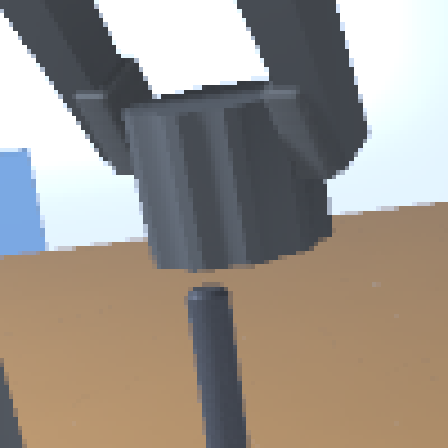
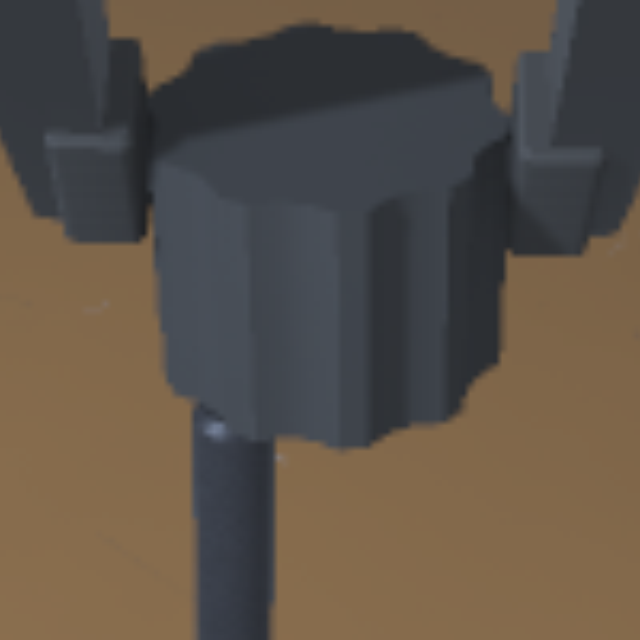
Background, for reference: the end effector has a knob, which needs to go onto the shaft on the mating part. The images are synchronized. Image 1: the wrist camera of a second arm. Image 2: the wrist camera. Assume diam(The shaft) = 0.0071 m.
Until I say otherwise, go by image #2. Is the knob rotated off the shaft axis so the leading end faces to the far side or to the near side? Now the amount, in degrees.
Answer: far side, 2 deg
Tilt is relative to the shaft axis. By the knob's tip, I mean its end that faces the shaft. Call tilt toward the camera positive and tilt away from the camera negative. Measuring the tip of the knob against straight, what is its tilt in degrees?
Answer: -2°
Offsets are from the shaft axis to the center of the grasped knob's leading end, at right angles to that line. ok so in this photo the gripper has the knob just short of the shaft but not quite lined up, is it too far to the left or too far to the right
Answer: too far to the right
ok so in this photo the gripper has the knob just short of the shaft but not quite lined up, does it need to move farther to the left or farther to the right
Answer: farther to the left
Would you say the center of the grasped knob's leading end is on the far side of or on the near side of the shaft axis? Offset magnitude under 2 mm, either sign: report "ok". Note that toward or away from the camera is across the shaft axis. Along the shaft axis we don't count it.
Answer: ok
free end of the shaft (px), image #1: (207, 288)
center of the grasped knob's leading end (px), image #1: (241, 245)
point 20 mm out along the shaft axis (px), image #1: (189, 157)
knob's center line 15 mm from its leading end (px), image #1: (224, 144)
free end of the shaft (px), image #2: (233, 405)
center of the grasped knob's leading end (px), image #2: (329, 339)
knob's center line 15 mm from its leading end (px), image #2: (326, 186)
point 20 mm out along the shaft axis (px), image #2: (231, 202)
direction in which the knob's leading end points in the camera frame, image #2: [0.01, 0.82, 0.57]
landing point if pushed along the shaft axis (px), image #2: (327, 408)
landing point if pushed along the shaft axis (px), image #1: (246, 291)
